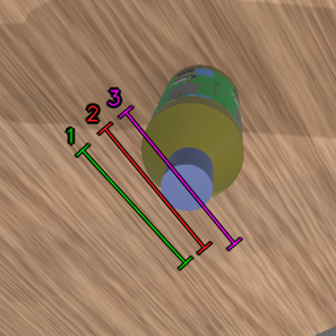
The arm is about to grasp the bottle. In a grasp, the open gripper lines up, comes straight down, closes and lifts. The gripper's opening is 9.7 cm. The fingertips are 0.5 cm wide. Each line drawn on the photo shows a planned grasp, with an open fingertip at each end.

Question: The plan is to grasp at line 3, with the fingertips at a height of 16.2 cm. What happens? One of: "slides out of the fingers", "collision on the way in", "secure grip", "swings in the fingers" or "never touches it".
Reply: secure grip
